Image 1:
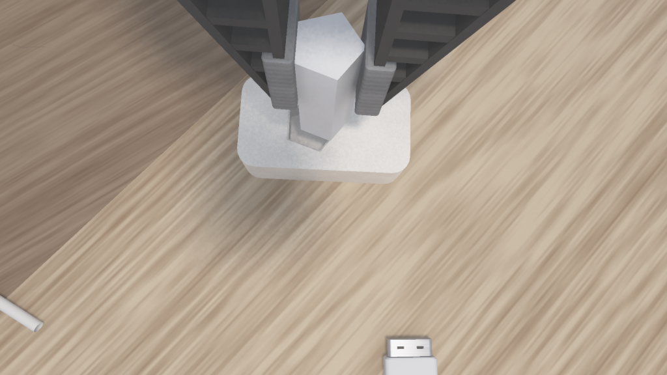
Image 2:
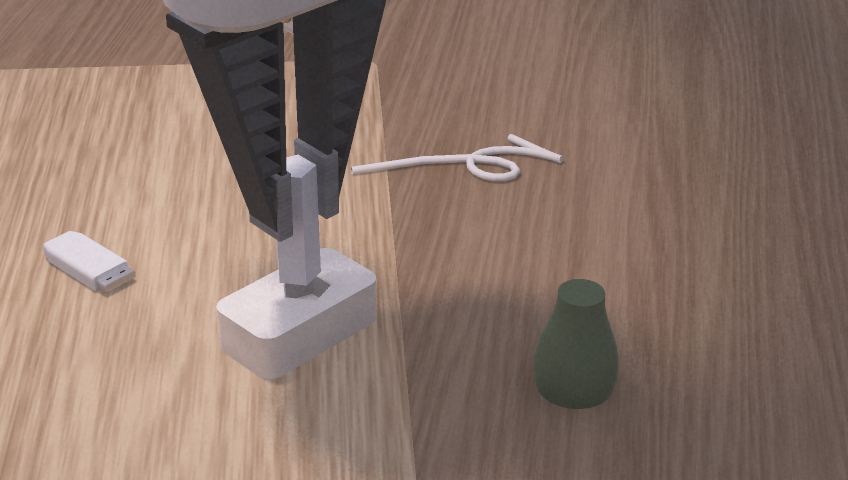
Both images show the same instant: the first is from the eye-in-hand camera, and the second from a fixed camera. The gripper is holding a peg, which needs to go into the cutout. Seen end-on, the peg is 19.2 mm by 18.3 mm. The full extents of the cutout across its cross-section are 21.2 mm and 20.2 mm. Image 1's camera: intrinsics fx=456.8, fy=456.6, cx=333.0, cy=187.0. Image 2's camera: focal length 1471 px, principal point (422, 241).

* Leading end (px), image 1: (323, 115)
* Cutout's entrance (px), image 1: (312, 123)
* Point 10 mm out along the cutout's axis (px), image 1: (312, 114)
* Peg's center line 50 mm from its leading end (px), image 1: (327, 52)
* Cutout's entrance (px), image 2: (305, 286)
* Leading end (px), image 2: (297, 273)
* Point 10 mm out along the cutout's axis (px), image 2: (304, 267)
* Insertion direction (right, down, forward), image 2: [0.00, 0.83, 0.55]
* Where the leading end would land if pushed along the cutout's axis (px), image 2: (298, 290)
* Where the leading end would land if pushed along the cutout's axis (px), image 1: (323, 123)

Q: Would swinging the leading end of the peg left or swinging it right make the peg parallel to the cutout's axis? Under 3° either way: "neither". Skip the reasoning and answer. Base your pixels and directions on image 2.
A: neither

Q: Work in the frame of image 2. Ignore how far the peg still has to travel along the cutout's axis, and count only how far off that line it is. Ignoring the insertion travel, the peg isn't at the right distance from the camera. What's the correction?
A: Move it farther from the camera.

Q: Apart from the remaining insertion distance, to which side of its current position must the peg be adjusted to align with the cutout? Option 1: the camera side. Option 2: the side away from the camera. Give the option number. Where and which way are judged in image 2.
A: 2

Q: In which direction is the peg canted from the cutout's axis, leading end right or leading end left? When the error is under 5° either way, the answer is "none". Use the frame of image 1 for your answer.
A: none
